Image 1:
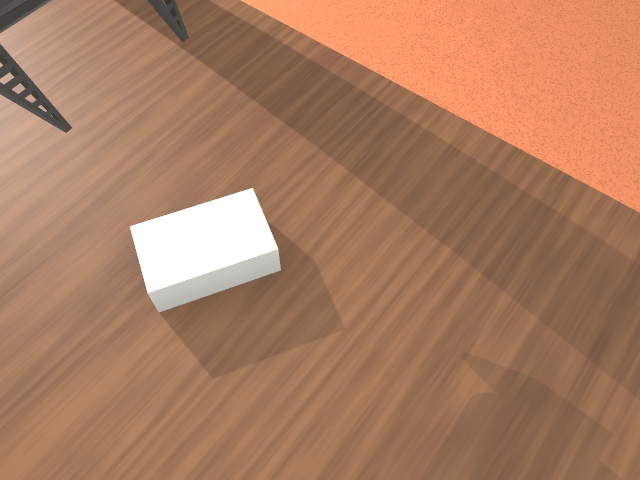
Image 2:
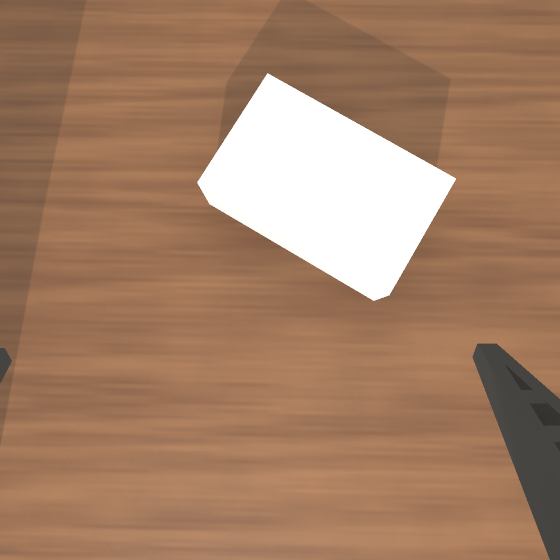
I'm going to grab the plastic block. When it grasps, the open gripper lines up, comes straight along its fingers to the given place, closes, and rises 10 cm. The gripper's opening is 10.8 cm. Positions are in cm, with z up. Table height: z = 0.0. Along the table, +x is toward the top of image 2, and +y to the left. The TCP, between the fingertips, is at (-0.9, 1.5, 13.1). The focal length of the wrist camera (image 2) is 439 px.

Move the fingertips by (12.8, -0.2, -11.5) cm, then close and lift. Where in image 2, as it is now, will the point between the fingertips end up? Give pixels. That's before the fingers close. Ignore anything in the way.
(268, 96)

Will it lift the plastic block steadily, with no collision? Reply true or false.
false

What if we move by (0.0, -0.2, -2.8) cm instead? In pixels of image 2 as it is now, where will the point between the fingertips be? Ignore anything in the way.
(257, 348)

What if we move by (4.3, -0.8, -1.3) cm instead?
(277, 192)

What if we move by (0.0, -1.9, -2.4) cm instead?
(316, 348)
